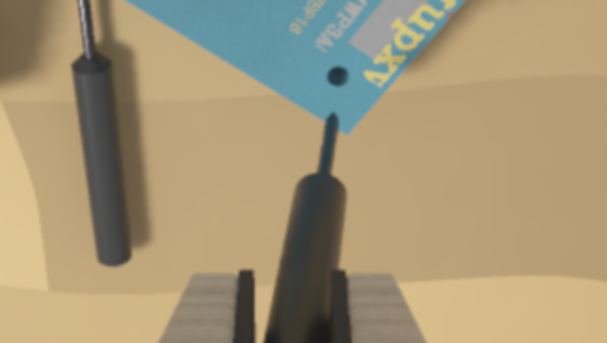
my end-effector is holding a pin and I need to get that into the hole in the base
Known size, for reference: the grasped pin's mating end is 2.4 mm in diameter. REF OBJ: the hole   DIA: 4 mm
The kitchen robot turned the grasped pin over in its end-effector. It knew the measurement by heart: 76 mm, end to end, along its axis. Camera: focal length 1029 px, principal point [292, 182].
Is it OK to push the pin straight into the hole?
No. Tilt the pin's back end 6° to the right and 6° away from the viewer, pivoting on its leading end. Shift the pin 1.2 mm to the right. Then slide it straight in.
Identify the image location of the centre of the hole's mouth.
[338, 76]
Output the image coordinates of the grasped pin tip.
[333, 112]
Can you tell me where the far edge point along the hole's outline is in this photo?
[338, 86]
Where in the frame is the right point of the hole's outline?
[349, 75]
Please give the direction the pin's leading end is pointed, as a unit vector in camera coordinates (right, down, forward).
[0.10, -0.49, 0.86]
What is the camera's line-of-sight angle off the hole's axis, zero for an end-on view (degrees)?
29°
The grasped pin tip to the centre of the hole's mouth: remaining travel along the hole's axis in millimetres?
11.9 mm
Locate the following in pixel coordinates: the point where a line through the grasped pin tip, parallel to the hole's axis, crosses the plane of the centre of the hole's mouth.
[331, 77]
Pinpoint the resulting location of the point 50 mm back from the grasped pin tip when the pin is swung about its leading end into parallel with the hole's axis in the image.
[348, 316]
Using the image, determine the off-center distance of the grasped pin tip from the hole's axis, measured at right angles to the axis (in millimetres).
1.2 mm
